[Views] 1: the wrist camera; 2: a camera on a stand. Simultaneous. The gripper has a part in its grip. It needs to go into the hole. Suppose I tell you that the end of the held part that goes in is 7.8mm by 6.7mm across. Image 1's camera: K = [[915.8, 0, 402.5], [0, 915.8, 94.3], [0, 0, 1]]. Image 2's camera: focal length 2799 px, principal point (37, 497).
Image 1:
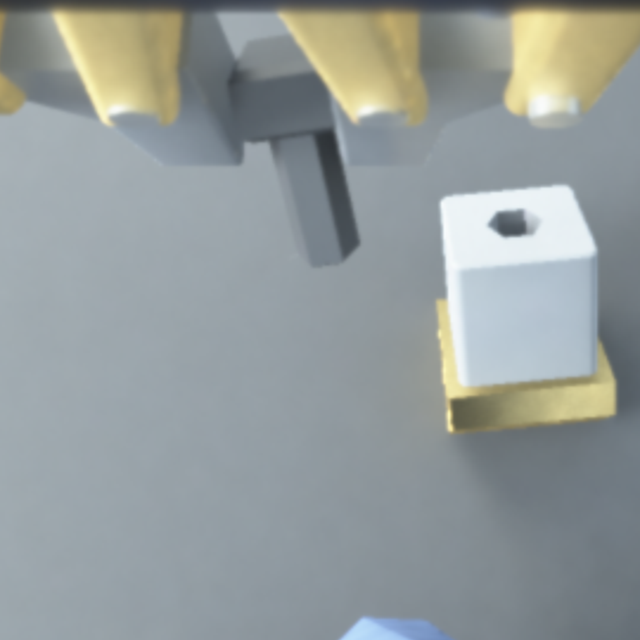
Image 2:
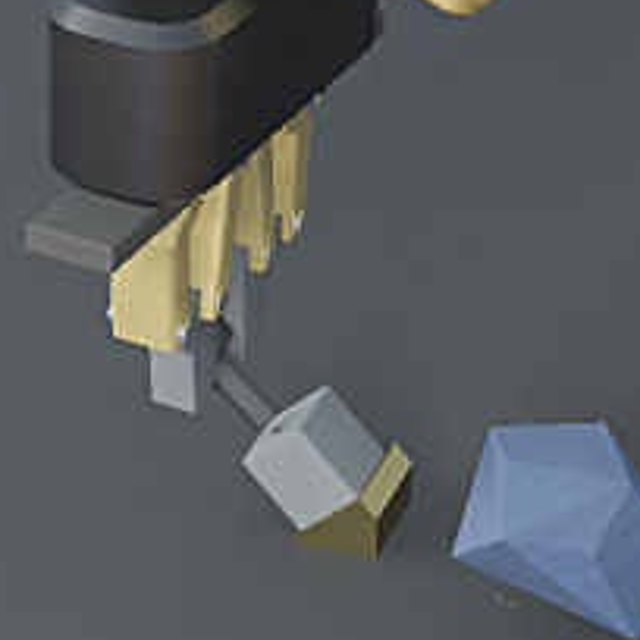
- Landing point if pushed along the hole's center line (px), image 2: (296, 450)

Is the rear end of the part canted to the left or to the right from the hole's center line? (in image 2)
Left
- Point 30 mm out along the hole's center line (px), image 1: (507, 24)
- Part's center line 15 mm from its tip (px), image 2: (221, 368)
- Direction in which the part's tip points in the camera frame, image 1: [0.17, 0.90, 0.41]

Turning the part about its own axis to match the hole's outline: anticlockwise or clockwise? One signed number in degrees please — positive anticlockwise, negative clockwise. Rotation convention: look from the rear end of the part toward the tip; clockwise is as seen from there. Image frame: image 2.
2
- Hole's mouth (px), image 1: (514, 222)
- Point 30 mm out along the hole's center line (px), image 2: (198, 322)
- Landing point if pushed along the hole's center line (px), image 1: (338, 313)
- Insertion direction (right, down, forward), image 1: [0.08, 0.91, 0.41]

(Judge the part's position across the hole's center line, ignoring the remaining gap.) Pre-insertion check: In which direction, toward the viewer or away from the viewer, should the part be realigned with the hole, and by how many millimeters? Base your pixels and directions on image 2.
Away from the viewer, 30.0 mm

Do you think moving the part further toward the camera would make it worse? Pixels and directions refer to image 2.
Yes

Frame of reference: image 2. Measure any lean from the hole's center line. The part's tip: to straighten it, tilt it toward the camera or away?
Toward, by 4°.
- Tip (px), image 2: (268, 417)
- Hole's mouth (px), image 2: (284, 423)
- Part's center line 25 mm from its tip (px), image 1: (284, 61)
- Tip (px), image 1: (329, 250)
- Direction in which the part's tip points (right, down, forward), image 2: [0.68, 0.69, 0.23]

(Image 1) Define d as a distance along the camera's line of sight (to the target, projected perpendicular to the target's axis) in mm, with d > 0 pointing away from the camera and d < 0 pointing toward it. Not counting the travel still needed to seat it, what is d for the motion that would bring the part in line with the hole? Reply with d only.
17.5

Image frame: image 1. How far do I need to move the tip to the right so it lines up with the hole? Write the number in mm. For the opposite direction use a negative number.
24.4

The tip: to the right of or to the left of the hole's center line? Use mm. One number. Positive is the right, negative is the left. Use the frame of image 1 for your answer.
-24.4
